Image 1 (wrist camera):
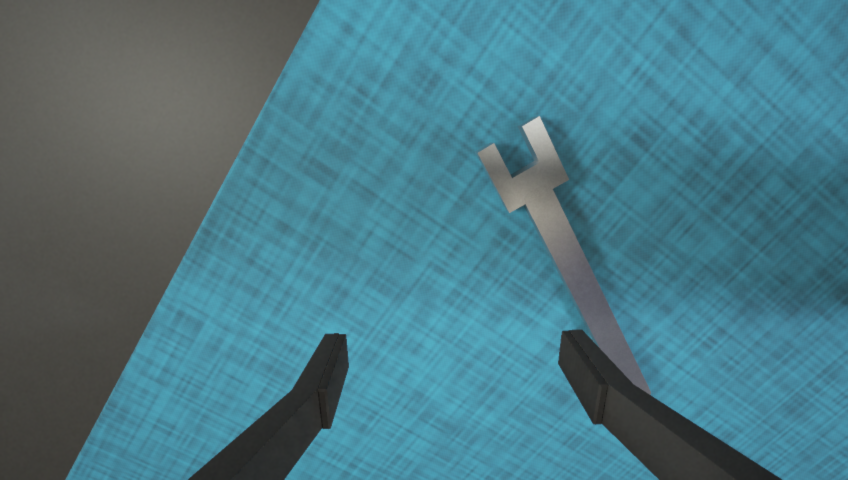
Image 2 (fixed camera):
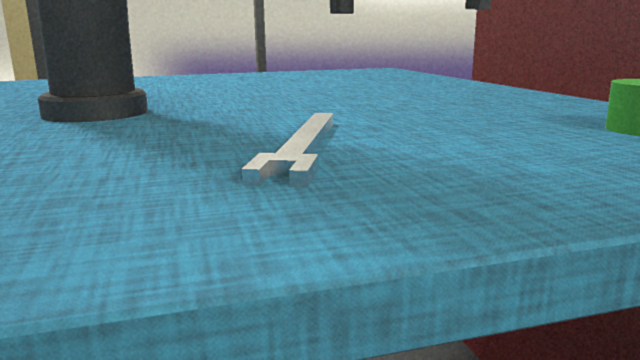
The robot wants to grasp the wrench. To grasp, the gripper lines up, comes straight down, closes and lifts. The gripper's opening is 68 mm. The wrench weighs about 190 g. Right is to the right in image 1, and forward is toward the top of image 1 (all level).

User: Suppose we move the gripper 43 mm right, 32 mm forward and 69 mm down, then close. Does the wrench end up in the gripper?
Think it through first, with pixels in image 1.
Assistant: Open fingertips: (462, 206) and (604, 205)
Their height above the table: 11 mm
Way in: clear.
Between the pads: nothing. They close 2 mm short of it.
Answer: No.
